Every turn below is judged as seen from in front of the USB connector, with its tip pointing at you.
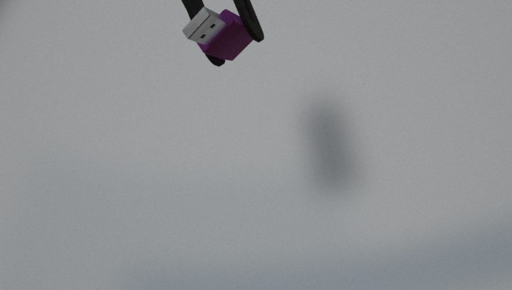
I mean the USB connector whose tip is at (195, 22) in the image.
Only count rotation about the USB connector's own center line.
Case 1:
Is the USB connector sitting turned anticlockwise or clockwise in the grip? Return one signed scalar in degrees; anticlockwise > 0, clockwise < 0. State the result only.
13
